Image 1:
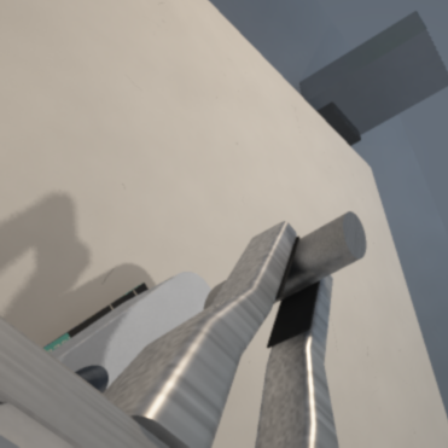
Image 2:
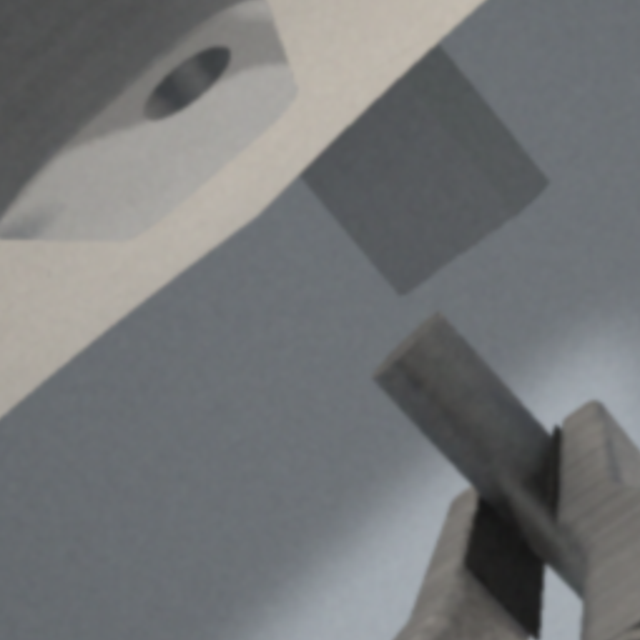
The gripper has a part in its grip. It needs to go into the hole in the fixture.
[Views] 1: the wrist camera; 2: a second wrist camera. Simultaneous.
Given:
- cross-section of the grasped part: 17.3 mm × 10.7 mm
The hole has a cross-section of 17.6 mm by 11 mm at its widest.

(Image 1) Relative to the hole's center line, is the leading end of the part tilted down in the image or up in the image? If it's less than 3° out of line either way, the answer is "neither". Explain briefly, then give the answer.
Leading end at (220, 306)
30 mm back along its center line: (301, 263)
If it were straight, that would be at (304, 264)
The difference has a component of 2.9 px up in the image
At about 3.65 px/mm, that's 2.9 / 3.65 = 0.8 mm
Its rear end leans asin(0.8 / 30) = 2° that way, so its leading end points down in the image
=> neither
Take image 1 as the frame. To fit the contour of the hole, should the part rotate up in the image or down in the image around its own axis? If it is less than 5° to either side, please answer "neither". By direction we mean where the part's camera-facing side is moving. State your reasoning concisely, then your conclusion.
Across its leading end, its midline runs from (208, 294) to (232, 317)
Matched to the hole, that would run from (210, 291) to (230, 321)
So it's rolled about 16° down in the image
=> up
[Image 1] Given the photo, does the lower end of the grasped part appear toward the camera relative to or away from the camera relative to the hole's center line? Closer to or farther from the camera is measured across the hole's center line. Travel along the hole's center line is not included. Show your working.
Image 1: leading end at (220, 306), hole at (80, 392)
Image 2: leading end at (406, 343), hole at (188, 84)
Let g be the gap along the axis, d the offset away from image 1's camera, and s the offset downward in image 1
s ≈ -4.2 mm
In image 1 it looks 35.1 mm out along the axis: 0.58 g + 0.81 d + 0.02 s = 35.1
In image 2 it looks 39.9 mm out along the axis: 0.97 g + 0.22 d - 0.05 s = 39.9
Solving: g = 37.1 mm, d = 16.9 mm
=> away
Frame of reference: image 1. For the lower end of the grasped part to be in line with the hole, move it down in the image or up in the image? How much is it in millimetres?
down, 4.2 mm
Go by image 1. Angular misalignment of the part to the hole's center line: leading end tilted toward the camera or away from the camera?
away
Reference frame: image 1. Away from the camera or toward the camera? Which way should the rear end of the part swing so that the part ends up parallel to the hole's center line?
away
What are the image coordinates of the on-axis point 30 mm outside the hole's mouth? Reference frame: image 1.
(163, 352)
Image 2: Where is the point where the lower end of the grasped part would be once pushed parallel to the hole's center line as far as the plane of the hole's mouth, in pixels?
(210, 108)
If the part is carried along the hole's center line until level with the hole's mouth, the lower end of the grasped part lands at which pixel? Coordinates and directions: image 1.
(129, 352)
